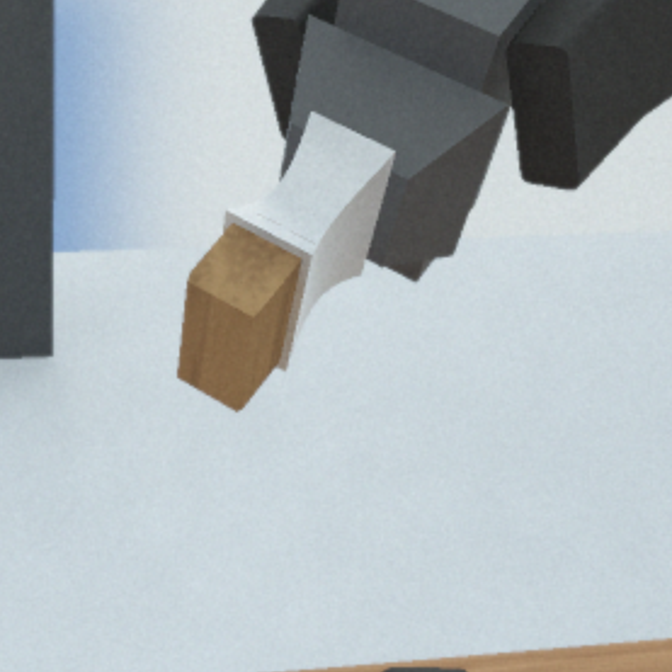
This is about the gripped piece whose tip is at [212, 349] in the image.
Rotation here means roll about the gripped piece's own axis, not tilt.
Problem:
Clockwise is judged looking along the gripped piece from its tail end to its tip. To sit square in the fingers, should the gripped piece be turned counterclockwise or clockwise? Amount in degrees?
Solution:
Clockwise, 22°

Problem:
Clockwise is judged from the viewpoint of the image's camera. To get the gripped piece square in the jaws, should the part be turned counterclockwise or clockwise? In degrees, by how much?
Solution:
Counterclockwise, 22°

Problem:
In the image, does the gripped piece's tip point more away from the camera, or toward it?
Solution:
Toward

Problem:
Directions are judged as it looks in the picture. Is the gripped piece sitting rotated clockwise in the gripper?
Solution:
Yes
